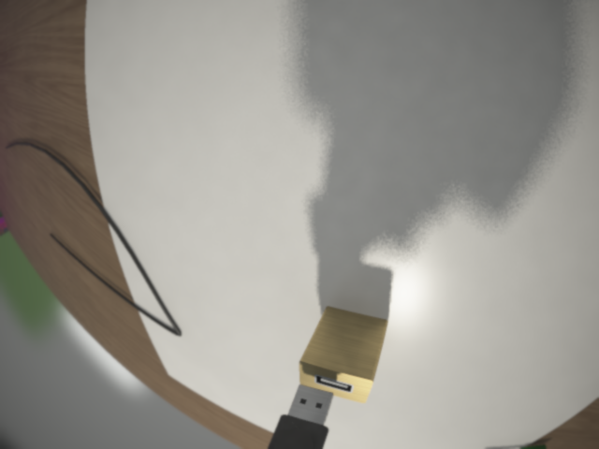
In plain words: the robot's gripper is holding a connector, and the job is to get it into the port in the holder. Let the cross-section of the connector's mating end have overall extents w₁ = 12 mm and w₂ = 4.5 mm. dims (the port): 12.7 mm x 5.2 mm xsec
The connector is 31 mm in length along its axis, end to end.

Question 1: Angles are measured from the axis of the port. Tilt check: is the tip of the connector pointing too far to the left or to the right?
left
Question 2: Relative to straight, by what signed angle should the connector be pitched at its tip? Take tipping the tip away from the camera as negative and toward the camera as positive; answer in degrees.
-11°
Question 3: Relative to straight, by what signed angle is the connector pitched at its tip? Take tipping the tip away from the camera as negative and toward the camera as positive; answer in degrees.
+11°
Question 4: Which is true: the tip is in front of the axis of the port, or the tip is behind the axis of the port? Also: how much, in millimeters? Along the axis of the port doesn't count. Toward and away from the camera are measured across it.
Behind, 0.7 mm
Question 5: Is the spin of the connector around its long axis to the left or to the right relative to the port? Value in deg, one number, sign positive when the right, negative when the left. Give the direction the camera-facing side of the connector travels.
-1
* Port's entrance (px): (333, 384)
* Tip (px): (316, 390)
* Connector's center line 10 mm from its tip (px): (307, 416)
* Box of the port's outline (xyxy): [316, 375, 352, 392]
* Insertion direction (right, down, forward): [0.38, -0.46, 0.80]
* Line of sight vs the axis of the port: 62°
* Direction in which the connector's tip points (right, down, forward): [0.32, -0.62, 0.71]
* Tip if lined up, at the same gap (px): (329, 393)
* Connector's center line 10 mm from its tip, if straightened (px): (305, 414)
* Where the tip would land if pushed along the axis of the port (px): (320, 380)
